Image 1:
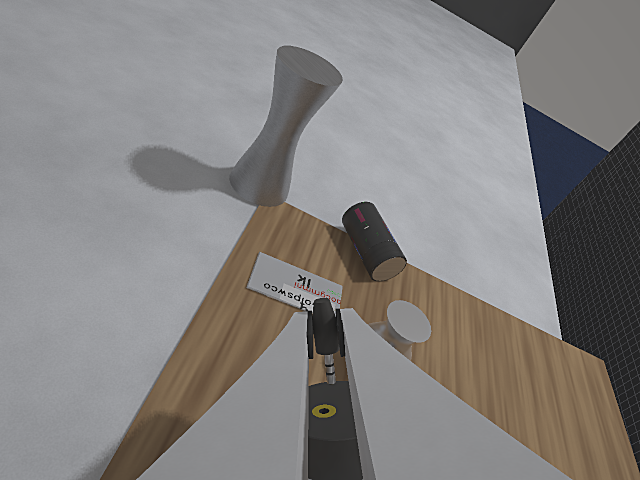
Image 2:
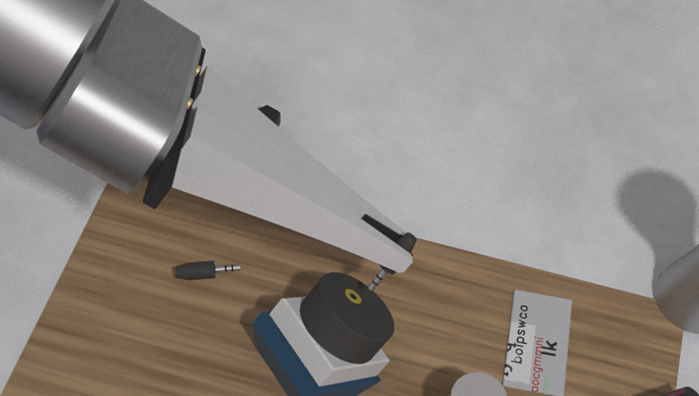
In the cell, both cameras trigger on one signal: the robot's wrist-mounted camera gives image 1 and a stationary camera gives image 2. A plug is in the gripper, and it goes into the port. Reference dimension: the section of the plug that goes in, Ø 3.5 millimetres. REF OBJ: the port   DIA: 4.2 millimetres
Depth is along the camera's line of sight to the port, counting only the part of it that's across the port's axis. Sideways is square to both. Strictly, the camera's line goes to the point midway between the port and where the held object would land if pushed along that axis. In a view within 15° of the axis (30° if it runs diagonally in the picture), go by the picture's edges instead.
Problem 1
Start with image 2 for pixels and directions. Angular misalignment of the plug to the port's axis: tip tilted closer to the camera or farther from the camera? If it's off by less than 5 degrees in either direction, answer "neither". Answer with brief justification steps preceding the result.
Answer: If it were straight, the plug would be seen about 62° from end-on
It's seen about 65° from end-on
Its back end leans 65 - 62 = 3° farther from the camera, so its tip points closer to the camera
So: neither
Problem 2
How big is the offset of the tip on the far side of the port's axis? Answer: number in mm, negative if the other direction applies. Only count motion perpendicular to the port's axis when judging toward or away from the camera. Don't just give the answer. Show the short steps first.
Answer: Image 2: tip at [370, 289], port at [353, 296]
Image 1: tip at [331, 383], port at [324, 411]
Let g be the gap along the axis, d the offset away from image 2's camera, and s the offset to the right in image 2
s ≈ 4.0 mm
In image 2 it looks 7.8 mm out along the axis: 0.88 g + 0.48 d = 7.8
In image 1 it looks 3.5 mm across the axis (right is positive): -0.92 d + 0.4 s = 3.5
Solving: g = 10.0 mm, d = -2.1 mm
So: -2.1
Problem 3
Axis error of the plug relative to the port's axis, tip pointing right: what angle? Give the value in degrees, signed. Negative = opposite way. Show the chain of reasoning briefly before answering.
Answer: Tip at [370, 289]
30 mm back along its center line: [406, 243]
If it were straight, that would be at [407, 245]
The difference has a component of 1.9 px left
At about 2.16 px/mm, that's 1.9 / 2.16 = 0.9 mm
Its back end leans asin(0.9 / 30) = 2° that way, so its tip points right
So: 2
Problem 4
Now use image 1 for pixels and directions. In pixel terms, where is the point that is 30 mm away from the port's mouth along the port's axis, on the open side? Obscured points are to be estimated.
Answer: [320, 338]
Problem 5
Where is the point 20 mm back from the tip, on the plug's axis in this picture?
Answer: [325, 335]
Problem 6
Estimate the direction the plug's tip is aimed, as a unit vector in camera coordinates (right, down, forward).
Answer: [0.11, 0.97, 0.20]
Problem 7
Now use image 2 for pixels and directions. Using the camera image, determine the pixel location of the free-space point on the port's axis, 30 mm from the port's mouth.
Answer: [389, 253]
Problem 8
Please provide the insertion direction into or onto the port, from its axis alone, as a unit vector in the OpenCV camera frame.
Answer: [-0.56, 0.71, 0.42]
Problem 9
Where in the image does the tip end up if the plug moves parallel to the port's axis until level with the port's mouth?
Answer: [358, 303]
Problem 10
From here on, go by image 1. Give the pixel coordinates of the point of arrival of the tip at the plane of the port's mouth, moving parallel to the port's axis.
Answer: [332, 406]
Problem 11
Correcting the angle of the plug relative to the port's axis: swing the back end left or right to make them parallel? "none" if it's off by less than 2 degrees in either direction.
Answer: right
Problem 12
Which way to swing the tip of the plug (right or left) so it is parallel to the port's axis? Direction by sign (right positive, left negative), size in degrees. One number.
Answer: -4
